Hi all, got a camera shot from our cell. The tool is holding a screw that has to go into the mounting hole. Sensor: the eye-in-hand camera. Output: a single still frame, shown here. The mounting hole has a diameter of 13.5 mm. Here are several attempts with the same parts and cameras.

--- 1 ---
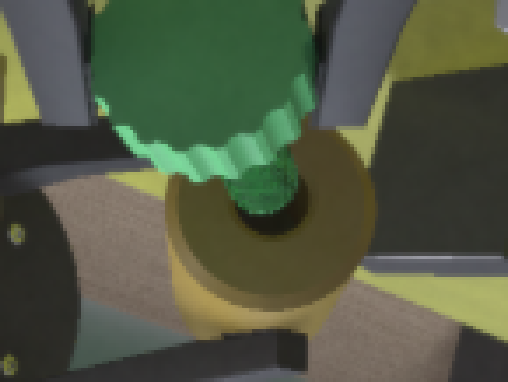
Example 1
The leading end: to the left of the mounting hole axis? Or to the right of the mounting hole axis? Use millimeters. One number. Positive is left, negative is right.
2
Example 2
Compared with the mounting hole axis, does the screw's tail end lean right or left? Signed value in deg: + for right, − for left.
-12
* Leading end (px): (263, 180)
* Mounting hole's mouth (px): (272, 196)
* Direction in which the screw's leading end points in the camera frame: [0.20, 0.24, 0.95]
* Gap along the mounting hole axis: 9 mm

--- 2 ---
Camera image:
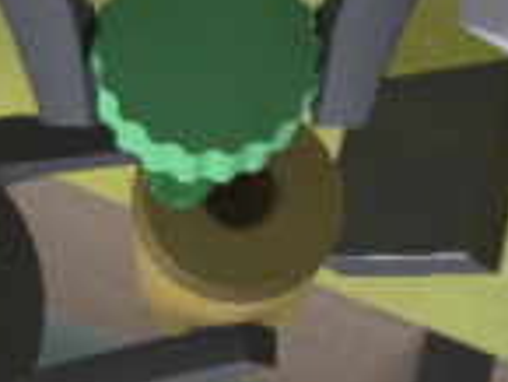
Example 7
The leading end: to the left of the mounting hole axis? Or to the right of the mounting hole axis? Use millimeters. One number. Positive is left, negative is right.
10
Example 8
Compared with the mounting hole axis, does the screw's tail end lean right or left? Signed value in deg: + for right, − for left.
3
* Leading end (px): (181, 173)
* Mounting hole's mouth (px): (239, 188)
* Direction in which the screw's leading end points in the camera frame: [-0.08, 0.21, 0.97]
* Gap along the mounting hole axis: 7 mm

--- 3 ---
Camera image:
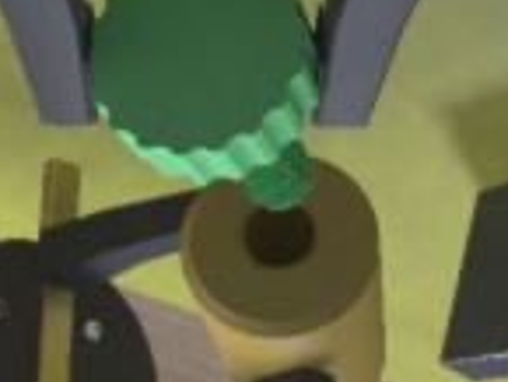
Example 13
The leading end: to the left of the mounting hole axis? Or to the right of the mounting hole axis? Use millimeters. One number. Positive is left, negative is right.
-2
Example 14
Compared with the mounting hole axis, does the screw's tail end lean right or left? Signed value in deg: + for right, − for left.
-7
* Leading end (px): (279, 175)
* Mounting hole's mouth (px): (278, 231)
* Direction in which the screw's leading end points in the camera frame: [0.25, 0.22, 0.94]
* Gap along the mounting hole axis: 23 mm

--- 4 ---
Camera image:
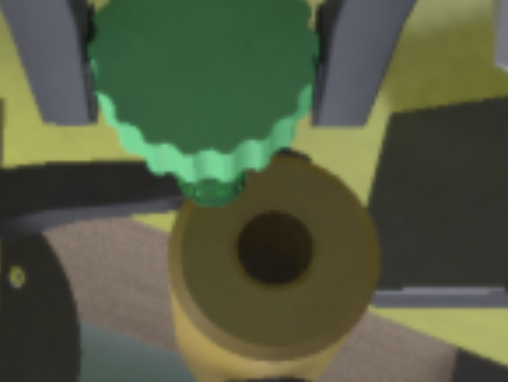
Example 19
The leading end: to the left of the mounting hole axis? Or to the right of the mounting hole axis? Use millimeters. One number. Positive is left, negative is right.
12
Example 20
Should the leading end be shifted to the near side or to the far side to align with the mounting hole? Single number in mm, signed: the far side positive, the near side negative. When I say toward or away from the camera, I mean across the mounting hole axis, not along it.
-8
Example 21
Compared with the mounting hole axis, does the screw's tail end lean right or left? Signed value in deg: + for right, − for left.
-2
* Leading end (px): (212, 174)
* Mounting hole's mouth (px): (275, 246)
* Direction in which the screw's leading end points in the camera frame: [0.03, 0.22, 0.98]
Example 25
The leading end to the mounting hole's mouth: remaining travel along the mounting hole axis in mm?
Hard to tell when looking along the axis: about 0 to 21 mm. A side view would help.

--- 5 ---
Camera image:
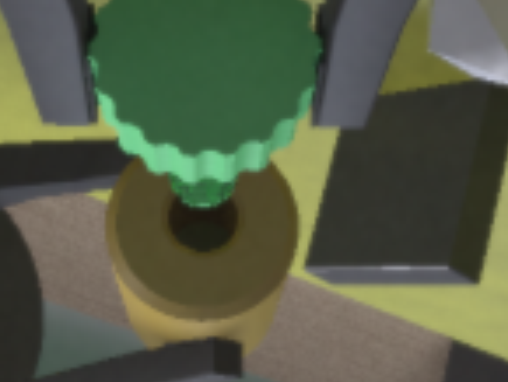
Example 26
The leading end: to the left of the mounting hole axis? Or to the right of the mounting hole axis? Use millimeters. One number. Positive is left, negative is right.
0
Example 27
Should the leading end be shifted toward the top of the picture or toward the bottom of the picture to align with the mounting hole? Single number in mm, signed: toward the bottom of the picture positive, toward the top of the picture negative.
0
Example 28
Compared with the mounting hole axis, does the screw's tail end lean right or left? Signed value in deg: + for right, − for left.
0
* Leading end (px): (203, 173)
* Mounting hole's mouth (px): (203, 215)
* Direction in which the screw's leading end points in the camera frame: [-0.01, 0.21, 0.98]
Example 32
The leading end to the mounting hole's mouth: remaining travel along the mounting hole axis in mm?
Hard to tell when looking along the axis: about 16 to 40 mm. A side view would help.

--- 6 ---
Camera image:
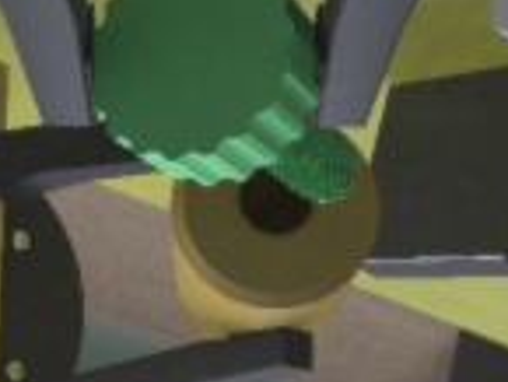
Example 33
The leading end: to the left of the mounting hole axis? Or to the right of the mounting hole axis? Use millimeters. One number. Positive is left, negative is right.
-7
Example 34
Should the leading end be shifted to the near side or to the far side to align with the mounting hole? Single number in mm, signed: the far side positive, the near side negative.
-2
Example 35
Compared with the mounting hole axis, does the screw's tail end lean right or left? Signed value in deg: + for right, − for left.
-23
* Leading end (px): (325, 169)
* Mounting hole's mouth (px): (276, 195)
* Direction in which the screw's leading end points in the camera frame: [0.40, 0.20, 0.89]
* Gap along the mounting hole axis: 15 mm
